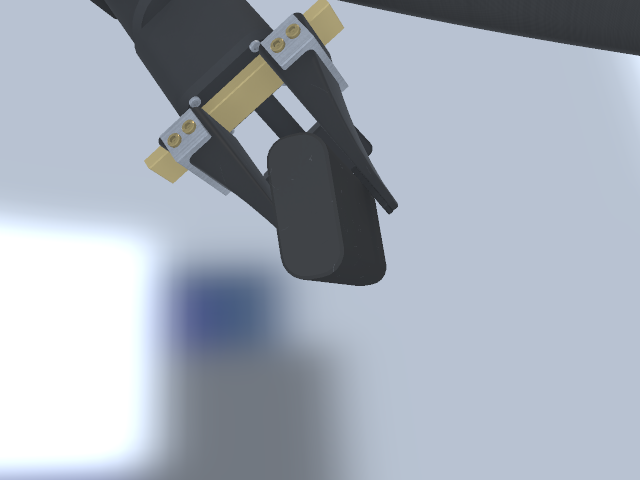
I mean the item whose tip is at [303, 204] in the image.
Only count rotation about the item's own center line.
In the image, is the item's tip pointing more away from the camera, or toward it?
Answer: Toward
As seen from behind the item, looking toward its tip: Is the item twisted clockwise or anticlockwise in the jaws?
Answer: Anticlockwise
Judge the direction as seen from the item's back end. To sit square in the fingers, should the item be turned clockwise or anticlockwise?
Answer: Clockwise
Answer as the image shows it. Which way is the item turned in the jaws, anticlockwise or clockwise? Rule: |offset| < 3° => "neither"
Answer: Clockwise
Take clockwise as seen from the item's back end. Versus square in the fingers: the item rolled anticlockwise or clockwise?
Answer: Anticlockwise
